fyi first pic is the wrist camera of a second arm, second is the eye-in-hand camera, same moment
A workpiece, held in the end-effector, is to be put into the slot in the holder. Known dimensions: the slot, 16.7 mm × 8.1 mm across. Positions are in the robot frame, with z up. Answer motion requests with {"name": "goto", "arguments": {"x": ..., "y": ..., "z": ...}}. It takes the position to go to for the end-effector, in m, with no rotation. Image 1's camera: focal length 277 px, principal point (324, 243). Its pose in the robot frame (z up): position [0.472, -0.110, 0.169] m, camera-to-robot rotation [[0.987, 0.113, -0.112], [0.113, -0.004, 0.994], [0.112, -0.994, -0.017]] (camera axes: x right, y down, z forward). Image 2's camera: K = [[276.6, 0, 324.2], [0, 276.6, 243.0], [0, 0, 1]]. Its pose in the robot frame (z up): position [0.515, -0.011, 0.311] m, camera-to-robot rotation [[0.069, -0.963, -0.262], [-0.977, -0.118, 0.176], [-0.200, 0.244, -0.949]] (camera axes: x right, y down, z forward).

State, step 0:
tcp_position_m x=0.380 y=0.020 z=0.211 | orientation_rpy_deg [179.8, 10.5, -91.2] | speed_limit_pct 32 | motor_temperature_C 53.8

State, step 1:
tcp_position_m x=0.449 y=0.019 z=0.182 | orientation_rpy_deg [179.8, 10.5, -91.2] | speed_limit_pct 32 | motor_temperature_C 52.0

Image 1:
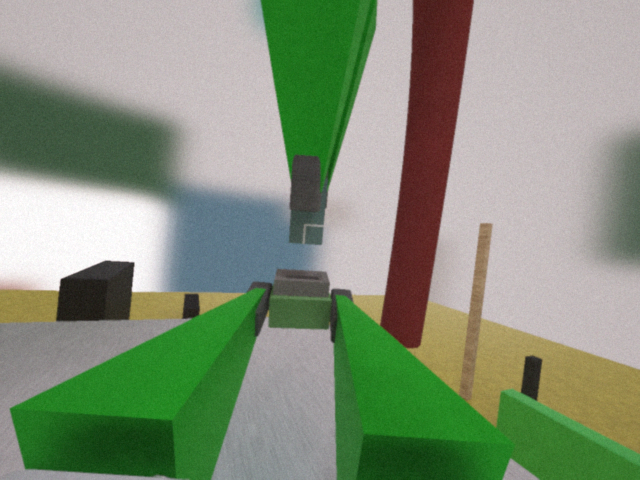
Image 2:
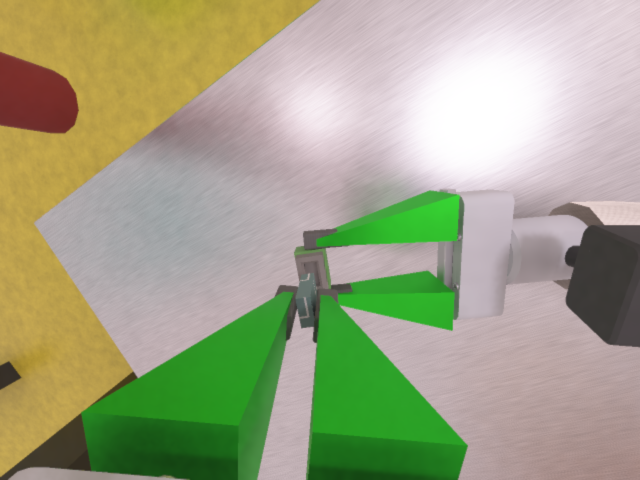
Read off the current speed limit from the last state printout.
32%
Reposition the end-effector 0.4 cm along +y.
{"name": "goto", "arguments": {"x": 0.449, "y": 0.023, "z": 0.182}}
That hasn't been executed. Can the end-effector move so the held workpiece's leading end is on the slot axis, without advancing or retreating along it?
{"name": "goto", "arguments": {"x": 0.449, "y": 0.019, "z": 0.182}}
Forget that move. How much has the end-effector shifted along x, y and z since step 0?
x=0.069 y=-0.001 z=-0.029
